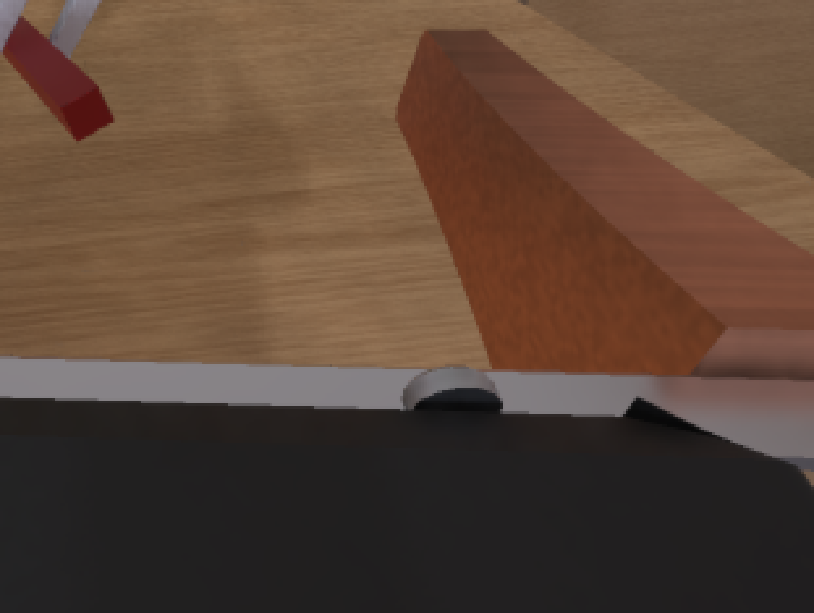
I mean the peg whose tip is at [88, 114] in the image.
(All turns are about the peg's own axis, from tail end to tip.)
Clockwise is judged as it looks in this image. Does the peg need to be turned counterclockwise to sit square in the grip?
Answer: Yes
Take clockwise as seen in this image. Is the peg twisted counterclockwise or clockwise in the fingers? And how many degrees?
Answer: Clockwise, 28.2 deg
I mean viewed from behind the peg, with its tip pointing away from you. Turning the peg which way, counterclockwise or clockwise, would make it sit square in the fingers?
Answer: Clockwise
